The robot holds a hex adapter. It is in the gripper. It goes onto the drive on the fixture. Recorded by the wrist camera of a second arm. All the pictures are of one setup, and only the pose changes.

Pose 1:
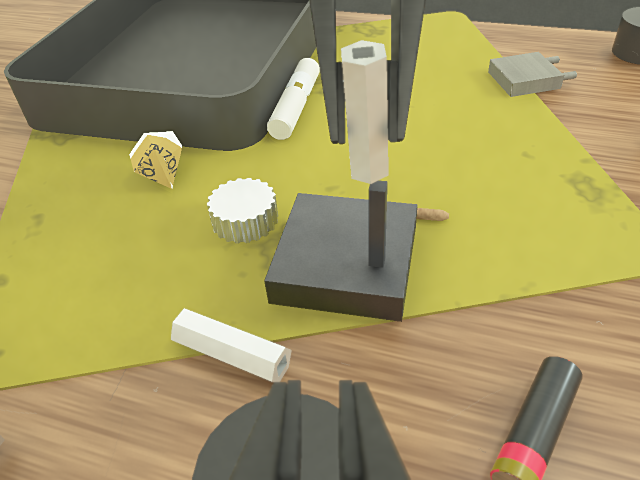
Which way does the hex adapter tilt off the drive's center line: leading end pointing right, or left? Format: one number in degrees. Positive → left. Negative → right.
-2

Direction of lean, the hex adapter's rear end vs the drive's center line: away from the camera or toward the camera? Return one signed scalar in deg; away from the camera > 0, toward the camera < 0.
-3

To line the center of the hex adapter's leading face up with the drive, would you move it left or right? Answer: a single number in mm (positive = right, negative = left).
3.3

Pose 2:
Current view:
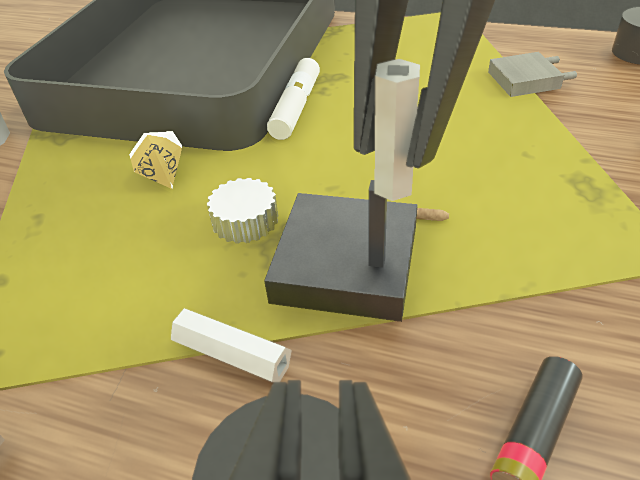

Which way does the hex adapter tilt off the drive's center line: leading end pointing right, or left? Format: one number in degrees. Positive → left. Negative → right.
0

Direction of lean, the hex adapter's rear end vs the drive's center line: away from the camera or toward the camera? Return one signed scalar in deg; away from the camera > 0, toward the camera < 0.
0

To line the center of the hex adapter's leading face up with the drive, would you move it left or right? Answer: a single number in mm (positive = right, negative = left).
-5.7

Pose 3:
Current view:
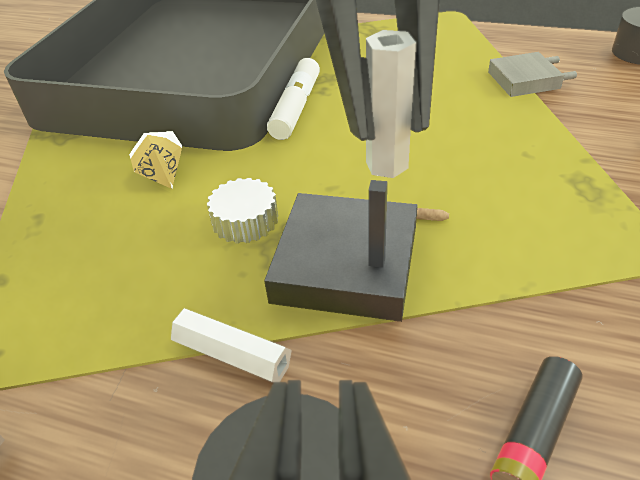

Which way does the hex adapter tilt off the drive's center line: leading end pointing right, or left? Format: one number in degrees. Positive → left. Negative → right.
0

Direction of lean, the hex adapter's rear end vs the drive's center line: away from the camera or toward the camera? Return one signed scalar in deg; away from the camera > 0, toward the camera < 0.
0

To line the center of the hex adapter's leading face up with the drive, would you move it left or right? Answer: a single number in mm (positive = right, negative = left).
-3.1
